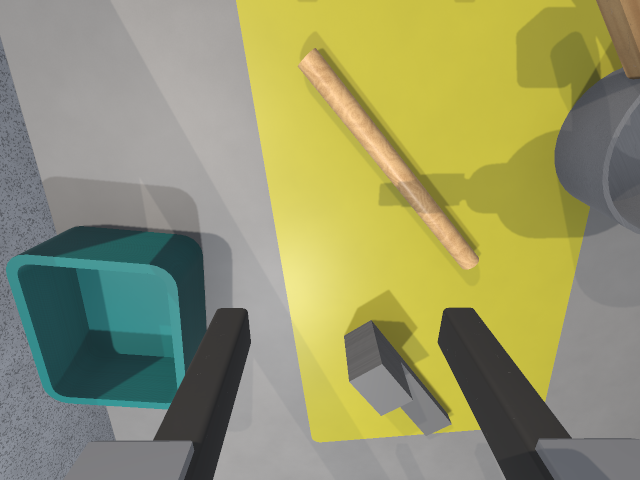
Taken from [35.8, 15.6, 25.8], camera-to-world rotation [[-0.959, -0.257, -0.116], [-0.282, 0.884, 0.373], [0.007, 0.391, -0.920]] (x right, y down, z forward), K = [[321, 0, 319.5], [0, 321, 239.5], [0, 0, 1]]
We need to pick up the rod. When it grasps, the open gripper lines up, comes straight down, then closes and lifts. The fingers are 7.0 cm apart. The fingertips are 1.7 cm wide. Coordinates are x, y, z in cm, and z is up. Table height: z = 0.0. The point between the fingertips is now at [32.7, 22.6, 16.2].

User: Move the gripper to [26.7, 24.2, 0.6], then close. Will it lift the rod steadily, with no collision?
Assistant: No
